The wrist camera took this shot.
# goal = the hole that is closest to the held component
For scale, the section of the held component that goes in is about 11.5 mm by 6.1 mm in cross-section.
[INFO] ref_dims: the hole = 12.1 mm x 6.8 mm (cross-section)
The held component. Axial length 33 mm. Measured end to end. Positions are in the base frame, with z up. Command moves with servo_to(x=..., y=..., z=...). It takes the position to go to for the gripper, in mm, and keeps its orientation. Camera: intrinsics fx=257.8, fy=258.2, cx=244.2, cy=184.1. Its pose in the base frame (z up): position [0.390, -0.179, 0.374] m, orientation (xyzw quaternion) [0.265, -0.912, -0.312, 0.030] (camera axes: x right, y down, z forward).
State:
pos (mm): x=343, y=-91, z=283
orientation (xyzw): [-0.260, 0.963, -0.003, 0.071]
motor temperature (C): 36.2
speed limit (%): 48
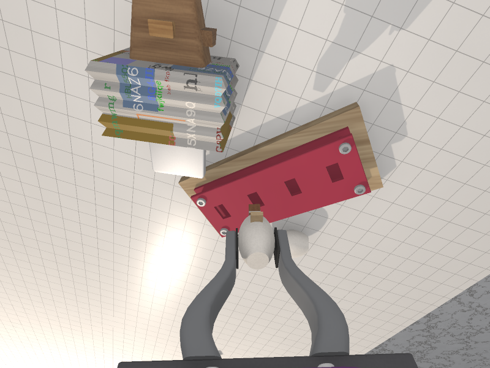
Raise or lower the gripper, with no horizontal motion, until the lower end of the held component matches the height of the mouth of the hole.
servo_to(x=343, y=-91, z=264)
